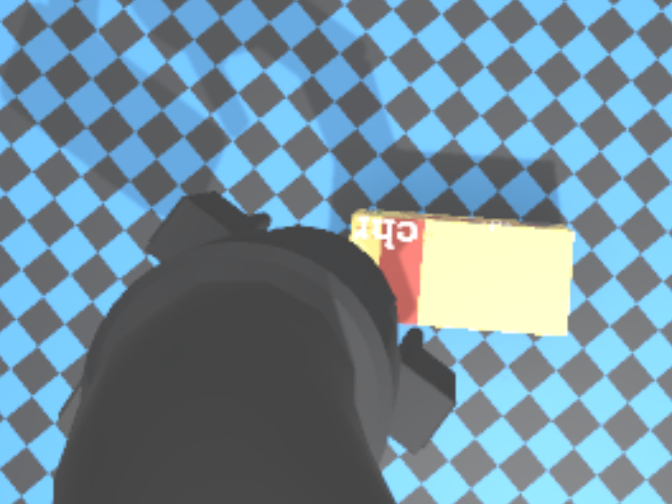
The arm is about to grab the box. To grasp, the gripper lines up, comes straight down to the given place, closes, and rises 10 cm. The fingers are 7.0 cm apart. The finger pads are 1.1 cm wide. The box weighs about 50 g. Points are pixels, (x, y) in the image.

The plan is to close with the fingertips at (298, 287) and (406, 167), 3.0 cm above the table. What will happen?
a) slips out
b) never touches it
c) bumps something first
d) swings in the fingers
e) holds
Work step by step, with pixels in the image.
Way in: clear.
The fingers overlap it by 1.8 cm from their tips.
They meet a corner or a slope.
That's too steep for friction to hold.
Answer: a
